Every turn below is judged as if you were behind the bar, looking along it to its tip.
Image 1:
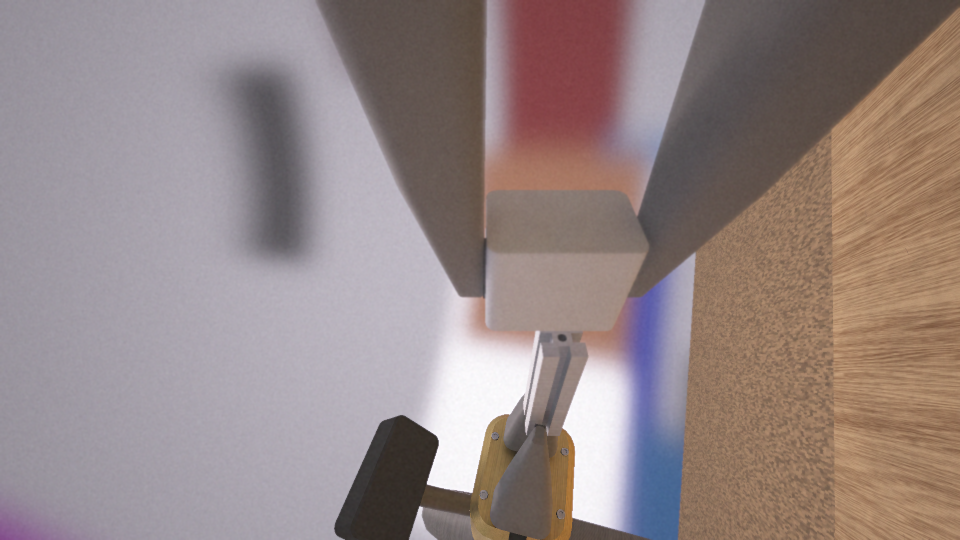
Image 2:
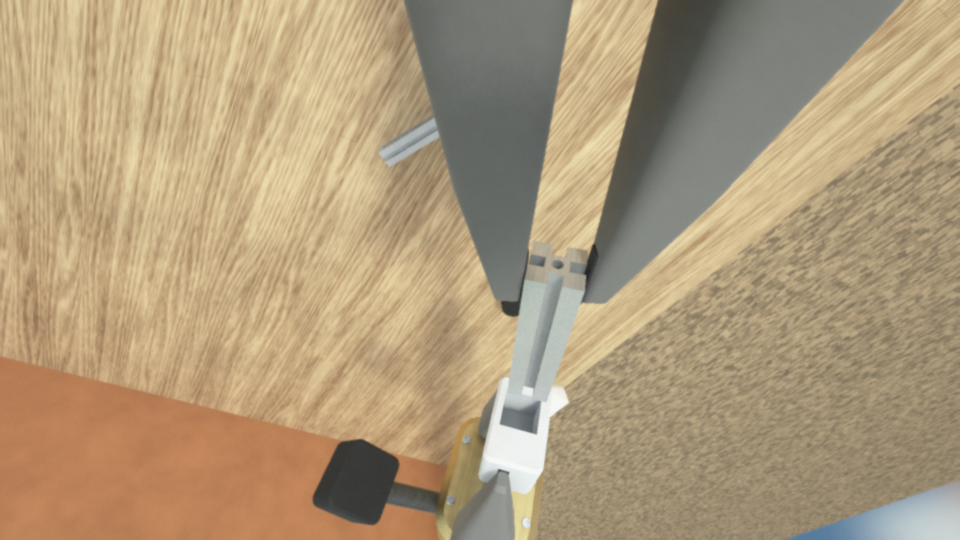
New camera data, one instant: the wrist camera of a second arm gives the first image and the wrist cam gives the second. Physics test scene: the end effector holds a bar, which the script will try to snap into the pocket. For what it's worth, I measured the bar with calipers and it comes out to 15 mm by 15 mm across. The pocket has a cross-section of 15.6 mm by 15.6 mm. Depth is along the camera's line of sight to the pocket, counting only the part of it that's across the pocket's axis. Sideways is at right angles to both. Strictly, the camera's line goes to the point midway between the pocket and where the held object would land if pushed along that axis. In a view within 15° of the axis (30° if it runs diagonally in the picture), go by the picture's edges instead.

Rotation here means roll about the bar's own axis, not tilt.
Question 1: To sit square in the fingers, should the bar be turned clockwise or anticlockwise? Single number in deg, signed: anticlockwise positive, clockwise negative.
13
